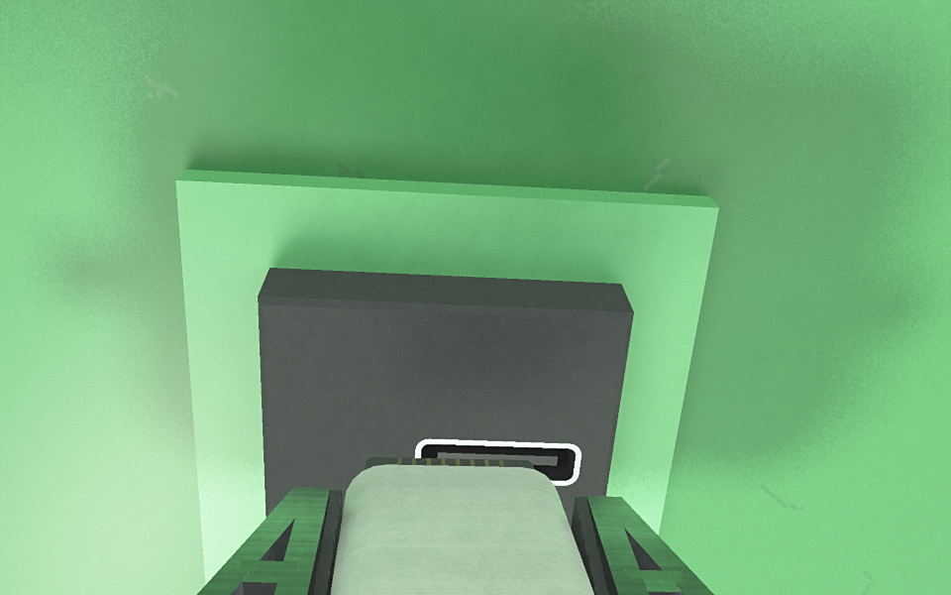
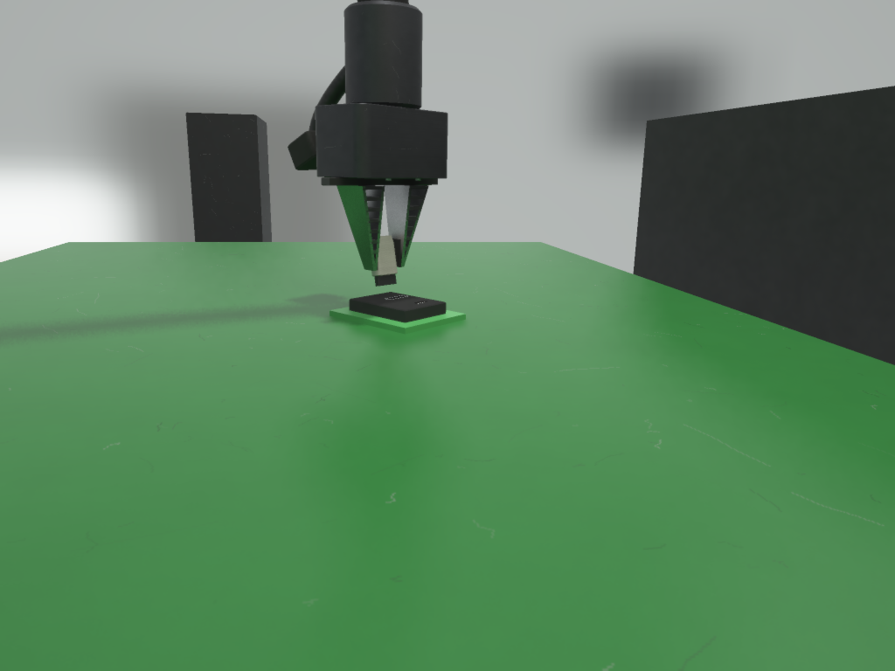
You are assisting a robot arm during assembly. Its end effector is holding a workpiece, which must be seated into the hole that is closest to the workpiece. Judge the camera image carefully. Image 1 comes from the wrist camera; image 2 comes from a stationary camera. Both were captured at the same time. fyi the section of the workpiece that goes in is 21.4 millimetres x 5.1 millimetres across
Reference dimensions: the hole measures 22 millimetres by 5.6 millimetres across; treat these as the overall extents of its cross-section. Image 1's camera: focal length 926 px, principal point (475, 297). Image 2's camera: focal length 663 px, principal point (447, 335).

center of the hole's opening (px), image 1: (497, 462)
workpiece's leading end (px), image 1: (449, 476)
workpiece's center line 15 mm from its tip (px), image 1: (454, 532)
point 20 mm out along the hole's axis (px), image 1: (507, 557)
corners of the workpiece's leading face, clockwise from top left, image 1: (365, 456), (533, 459), (530, 495), (364, 493)
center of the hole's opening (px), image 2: (396, 297)
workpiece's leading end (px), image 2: (386, 285)
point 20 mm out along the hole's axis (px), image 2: (396, 274)
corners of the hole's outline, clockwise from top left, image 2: (385, 298), (403, 295), (407, 296), (389, 299)
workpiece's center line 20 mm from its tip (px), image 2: (383, 261)
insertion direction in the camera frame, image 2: [-0.02, 0.97, 0.24]
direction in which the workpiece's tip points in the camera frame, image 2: [0.12, 0.99, 0.10]
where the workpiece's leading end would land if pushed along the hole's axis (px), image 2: (386, 297)
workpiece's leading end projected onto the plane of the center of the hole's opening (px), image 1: (448, 428)
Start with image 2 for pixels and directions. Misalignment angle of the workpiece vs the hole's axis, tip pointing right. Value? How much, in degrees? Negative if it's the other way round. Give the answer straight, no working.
7
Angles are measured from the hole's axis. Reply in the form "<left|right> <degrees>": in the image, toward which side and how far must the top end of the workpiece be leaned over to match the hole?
right 7
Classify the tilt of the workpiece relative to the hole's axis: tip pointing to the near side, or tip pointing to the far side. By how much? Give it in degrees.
9° to the near side
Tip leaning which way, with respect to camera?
Toward the camera.
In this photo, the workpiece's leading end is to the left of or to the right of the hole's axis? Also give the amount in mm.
9 mm left
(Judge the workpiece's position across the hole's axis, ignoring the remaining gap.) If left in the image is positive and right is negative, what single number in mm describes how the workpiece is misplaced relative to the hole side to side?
+9 mm
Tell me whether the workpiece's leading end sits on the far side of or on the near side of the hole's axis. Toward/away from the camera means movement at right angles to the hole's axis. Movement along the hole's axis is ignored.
near side
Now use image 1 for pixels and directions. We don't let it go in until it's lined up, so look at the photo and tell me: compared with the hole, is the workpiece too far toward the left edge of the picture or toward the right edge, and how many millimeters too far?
Toward the left edge, 7 mm
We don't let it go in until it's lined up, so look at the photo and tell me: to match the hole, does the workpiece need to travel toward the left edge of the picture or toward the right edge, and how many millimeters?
Toward the right edge, 7 mm
